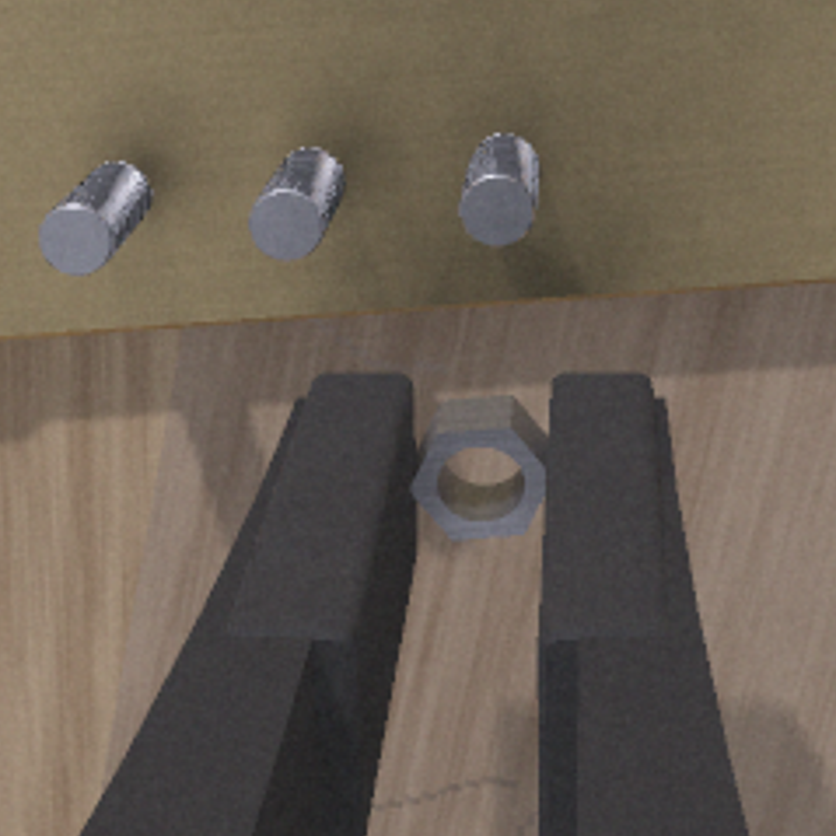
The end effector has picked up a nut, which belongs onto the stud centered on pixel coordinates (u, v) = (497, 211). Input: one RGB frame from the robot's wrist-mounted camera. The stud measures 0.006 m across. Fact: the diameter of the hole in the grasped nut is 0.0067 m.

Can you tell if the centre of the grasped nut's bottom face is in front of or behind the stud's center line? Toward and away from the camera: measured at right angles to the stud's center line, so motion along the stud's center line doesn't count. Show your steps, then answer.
Leading end at (484, 448), stud at (497, 211)
Gap along the axis ≈ 2.1 mm
Pushed straight on, it lands at (485, 438)
Its miss has a component of 225.9 px away from the viewer
Scale that way ≈ 12.11 px/mm
Offset = 225.9 / 12.11 = 18.7 mm
=> Behind
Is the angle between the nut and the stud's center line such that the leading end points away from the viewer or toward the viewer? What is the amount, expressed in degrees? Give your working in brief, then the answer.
If it were straight, the nut would be seen about 23° from end-on
It's seen about 32° from end-on
Its back end leans 32 - 23 = 9° away from the viewer, so its leading end points toward the viewer
=> 9 deg toward
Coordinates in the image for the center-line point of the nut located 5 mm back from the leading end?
(481, 484)
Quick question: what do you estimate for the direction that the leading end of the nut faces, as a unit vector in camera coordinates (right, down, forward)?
[-0.01, -0.39, 0.92]
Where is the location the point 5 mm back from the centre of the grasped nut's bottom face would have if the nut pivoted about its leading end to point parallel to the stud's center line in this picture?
(480, 474)
